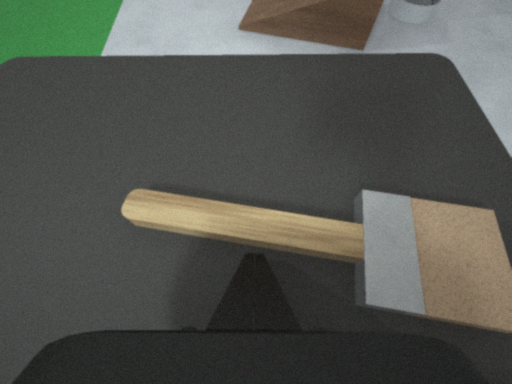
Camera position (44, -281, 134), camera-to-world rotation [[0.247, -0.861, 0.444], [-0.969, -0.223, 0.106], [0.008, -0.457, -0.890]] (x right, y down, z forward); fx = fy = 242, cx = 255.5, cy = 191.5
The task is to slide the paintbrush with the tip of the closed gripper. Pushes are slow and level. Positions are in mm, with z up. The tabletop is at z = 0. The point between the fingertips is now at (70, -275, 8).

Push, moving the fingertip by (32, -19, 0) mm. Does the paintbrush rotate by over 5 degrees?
Yes.
